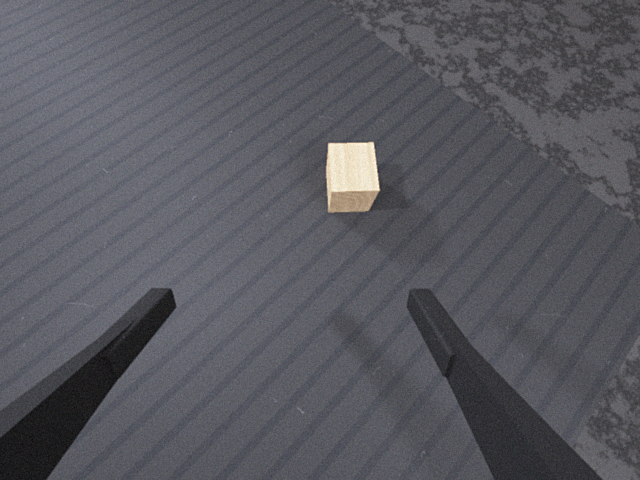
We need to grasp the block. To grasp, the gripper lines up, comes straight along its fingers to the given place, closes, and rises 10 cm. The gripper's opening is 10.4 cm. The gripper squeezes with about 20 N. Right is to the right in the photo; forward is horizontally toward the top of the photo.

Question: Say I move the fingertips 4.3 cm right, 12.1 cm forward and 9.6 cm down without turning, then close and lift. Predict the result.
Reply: It's held firmly, and lifts cleanly.

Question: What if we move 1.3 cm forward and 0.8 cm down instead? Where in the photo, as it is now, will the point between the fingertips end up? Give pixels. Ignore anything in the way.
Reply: (294, 271)

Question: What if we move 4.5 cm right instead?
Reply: (391, 298)

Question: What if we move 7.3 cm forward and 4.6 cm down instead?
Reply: (301, 197)

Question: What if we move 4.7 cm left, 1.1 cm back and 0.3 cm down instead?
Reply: (186, 323)

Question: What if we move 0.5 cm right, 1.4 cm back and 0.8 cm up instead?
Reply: (302, 332)

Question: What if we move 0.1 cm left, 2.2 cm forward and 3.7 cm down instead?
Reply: (296, 264)

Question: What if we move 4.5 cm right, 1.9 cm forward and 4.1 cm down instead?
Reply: (369, 272)

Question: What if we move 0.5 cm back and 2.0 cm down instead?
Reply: (295, 309)
